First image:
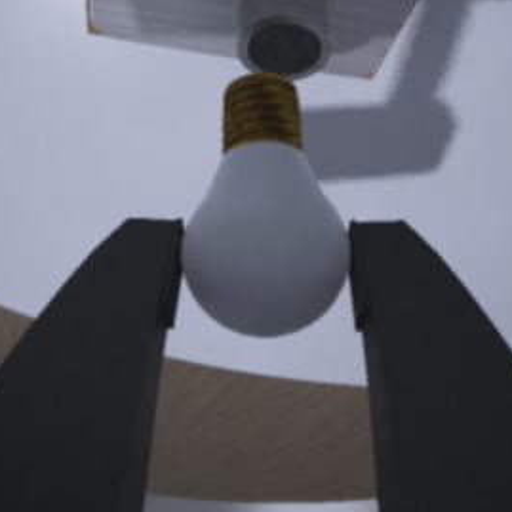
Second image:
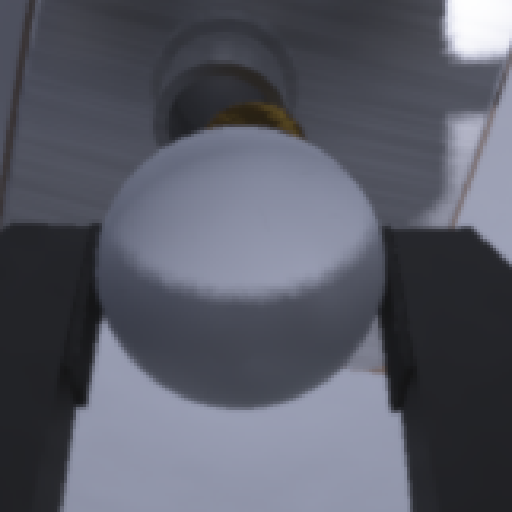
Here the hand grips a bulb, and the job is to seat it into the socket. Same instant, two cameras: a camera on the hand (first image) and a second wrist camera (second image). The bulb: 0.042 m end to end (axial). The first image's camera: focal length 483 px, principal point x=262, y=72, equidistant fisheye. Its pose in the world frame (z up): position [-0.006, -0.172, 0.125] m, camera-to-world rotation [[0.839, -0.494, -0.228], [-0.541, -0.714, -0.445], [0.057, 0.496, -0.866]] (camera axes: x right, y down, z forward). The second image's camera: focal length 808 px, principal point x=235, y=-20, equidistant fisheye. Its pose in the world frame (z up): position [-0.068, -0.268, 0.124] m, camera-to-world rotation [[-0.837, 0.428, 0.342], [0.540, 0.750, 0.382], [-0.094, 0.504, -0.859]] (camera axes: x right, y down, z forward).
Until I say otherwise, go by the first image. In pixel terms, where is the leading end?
x=260, y=93

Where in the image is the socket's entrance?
x=284, y=50

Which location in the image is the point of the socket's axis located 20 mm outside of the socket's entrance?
x=285, y=137

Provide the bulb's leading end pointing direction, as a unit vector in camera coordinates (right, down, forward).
[-0.03, -0.79, 0.61]

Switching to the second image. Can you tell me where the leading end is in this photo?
x=253, y=153

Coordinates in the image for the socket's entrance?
x=220, y=126

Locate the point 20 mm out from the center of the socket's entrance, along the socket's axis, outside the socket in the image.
x=214, y=192

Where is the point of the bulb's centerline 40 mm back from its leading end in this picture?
x=233, y=330

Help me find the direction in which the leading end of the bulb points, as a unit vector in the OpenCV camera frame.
[0.06, -0.14, 0.99]

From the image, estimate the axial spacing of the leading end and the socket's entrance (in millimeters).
10.2 mm

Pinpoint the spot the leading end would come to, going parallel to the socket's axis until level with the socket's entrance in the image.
x=253, y=122

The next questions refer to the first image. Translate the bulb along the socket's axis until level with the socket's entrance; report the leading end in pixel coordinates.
x=261, y=53

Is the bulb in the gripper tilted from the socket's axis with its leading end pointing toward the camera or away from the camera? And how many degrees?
Toward, 3.4°

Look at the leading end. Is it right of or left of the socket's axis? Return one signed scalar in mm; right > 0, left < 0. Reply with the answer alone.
-4.4

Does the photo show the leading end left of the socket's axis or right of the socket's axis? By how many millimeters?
Left, 4.4 mm

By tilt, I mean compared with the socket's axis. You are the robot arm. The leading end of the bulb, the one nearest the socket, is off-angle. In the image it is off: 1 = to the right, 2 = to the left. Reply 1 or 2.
2
